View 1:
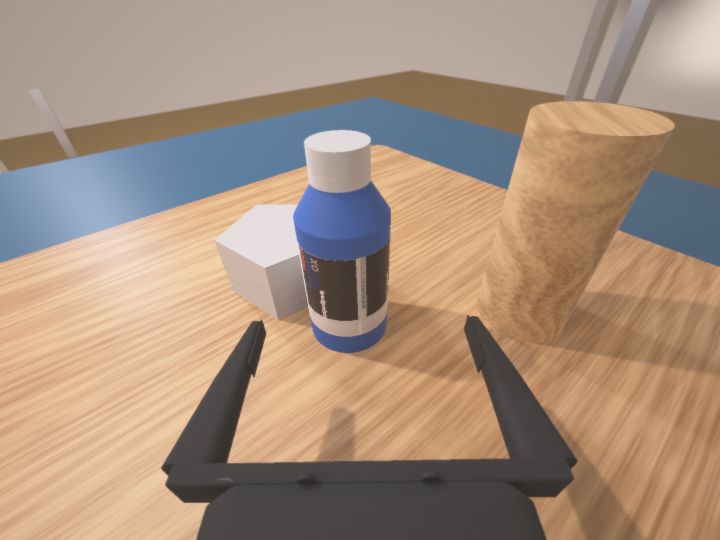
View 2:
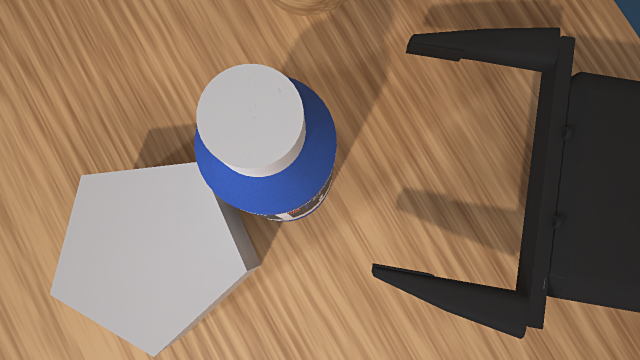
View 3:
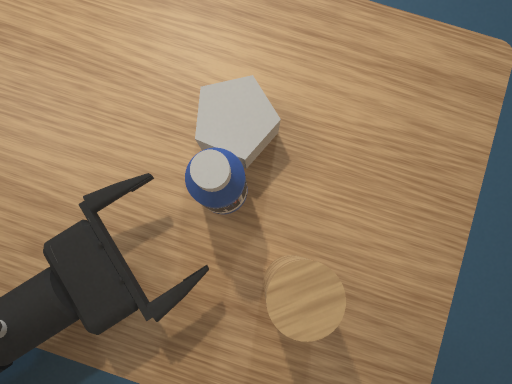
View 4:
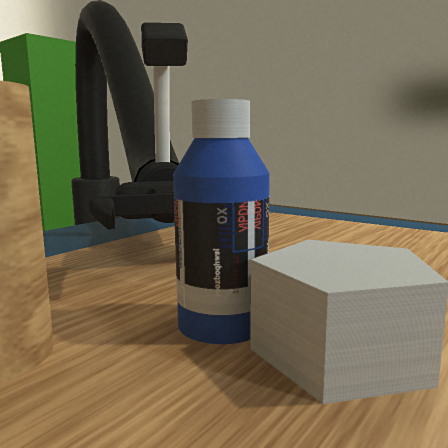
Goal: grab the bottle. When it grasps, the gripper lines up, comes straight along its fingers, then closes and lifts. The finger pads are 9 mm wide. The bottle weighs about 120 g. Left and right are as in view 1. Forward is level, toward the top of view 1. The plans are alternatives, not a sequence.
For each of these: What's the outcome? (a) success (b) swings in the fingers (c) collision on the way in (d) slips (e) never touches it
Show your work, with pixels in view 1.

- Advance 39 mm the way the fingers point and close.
Open fingertips: [280, 270] and [446, 266]
Their height above the table: 49 mm
Way in: clear.
The fingers overlap it by 17 mm from their tips.
Width at the pads: 44 mm
Once gripped, the pads press on it about 25° from head-on.
Weight: about 120 g
Center of mass: [345, 261]
The pads can hold that.
Answer: a

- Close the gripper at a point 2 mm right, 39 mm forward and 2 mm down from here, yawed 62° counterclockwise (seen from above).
Open fingertips: [324, 328] and [399, 231]
Their height above the table: 47 mm
Way in: a finger hits the cylinder at [593, 271].
Answer: c

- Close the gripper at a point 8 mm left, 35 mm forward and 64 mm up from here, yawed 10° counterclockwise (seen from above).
Open fingertips: [226, 159] and [445, 140]
Their height above the table: 114 mm
Way in: clear.
The fingers overlap it by 4 mm from their tips.
They meet a corner or a slope.
That's too steep for friction to hold.
Answer: d
